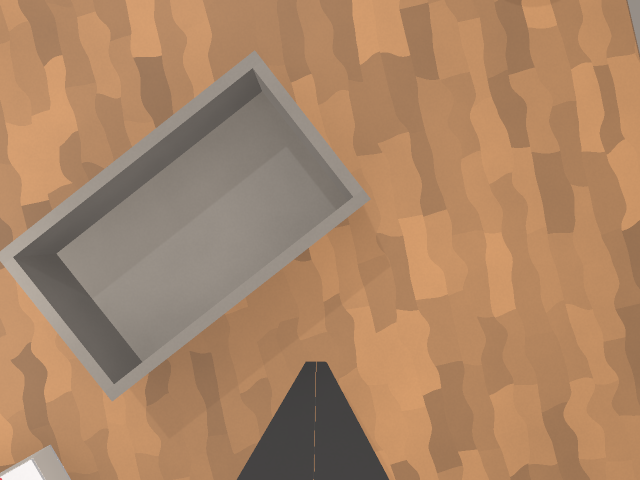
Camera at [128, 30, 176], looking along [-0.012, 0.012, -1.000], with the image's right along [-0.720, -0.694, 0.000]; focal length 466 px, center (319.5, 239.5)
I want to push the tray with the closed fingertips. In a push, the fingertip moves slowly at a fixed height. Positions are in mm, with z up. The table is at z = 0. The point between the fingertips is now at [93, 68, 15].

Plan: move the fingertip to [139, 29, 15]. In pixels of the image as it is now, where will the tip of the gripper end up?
[298, 205]

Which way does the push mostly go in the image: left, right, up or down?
up

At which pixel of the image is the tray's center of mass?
[197, 227]

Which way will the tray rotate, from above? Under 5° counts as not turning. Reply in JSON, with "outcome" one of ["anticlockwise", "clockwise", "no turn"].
{"outcome": "anticlockwise"}
